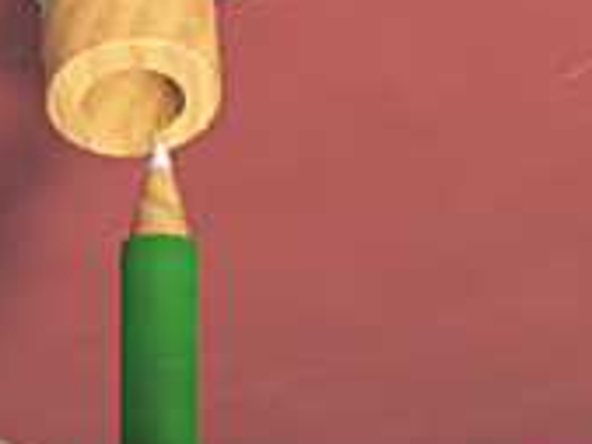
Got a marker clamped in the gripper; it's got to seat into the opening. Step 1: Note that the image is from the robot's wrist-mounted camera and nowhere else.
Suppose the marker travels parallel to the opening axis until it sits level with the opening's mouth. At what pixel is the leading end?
(158, 127)
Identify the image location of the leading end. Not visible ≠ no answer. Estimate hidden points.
(159, 144)
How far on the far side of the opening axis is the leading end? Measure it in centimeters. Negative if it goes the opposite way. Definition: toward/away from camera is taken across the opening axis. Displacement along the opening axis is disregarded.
0.67
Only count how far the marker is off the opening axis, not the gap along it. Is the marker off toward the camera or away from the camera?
away from the camera
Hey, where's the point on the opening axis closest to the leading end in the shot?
(134, 122)
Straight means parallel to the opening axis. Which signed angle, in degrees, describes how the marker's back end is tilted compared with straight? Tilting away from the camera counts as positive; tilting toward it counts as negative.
+10°
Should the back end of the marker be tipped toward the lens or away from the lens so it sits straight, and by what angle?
Toward the lens, 10°
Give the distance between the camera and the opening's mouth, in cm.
16.1 cm
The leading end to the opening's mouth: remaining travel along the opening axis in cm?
0.33 cm
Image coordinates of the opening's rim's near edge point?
(130, 68)
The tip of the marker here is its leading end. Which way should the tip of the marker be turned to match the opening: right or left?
Left
